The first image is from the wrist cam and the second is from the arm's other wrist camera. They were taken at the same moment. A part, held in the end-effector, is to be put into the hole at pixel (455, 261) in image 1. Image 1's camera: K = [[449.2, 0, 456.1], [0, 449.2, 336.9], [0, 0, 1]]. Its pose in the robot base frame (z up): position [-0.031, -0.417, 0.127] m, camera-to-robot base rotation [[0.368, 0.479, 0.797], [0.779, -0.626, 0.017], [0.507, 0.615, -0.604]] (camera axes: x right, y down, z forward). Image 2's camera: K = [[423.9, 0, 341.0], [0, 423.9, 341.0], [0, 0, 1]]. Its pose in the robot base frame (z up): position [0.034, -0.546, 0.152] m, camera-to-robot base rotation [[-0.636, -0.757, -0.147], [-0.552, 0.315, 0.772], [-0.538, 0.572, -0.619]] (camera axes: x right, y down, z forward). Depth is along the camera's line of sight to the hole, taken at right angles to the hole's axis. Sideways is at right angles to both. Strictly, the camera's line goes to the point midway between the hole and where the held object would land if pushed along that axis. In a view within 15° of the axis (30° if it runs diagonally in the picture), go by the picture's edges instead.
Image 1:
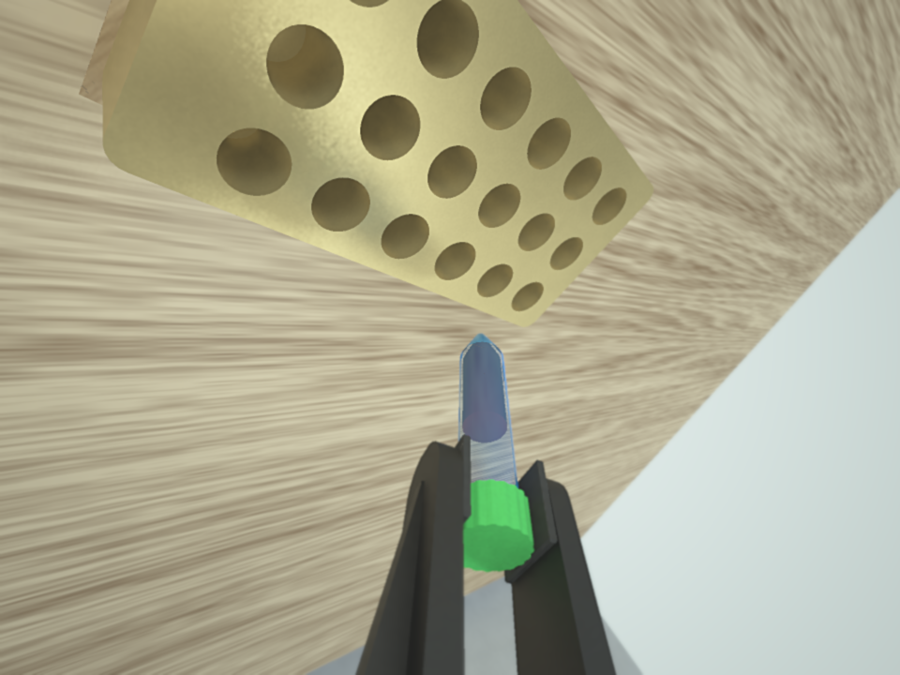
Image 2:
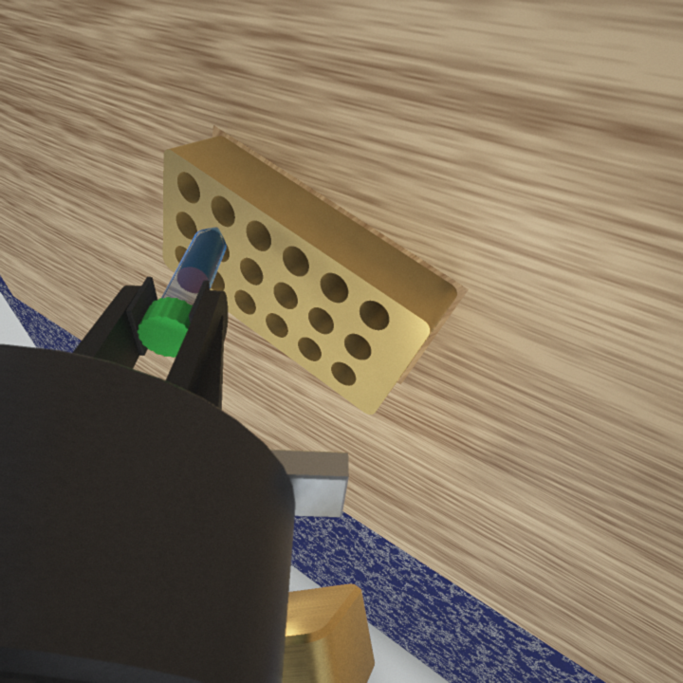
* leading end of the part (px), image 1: (480, 337)
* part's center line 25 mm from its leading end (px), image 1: (483, 397)
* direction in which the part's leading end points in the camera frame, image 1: [0.02, -0.57, 0.82]
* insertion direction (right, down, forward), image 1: [-0.45, -0.68, 0.57]
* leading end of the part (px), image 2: (216, 230)
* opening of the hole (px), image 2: (258, 236)
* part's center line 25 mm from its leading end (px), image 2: (200, 264)
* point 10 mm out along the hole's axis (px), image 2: (242, 244)
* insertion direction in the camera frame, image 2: [0.51, -0.52, 0.68]
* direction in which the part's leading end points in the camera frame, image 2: [-0.01, -0.65, 0.76]
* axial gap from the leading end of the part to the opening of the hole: 22.1 mm
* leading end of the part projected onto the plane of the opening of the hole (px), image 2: (254, 212)
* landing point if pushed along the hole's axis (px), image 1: (446, 288)

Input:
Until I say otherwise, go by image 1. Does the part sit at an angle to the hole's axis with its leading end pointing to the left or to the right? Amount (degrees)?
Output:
17° right

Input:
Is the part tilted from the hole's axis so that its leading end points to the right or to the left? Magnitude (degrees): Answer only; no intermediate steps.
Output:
17° right

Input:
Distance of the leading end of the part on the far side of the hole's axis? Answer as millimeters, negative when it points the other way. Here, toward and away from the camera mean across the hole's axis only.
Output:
7.3

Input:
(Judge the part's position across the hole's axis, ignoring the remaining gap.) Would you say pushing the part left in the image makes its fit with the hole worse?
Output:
Yes

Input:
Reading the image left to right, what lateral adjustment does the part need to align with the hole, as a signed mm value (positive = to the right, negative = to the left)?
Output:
+7.2 mm

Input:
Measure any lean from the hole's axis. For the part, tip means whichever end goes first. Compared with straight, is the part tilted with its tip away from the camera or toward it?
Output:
It's tilted with its tip away from the camera.

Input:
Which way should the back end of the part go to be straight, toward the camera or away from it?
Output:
Away from the camera, by 27°.

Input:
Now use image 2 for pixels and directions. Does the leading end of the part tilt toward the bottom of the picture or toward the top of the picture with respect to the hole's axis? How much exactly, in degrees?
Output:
18° up

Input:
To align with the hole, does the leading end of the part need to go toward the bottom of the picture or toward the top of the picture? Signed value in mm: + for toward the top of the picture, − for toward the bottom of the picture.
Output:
-9.2

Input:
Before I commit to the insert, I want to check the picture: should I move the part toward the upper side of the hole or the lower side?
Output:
Move it toward the lower side in the picture.
